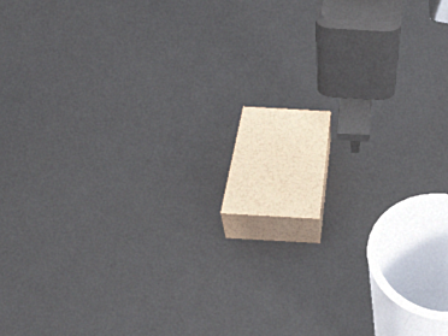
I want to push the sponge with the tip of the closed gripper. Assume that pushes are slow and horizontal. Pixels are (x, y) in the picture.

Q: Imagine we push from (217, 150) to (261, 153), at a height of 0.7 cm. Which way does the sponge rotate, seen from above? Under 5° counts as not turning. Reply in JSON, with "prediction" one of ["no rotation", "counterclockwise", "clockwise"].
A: {"prediction": "clockwise"}
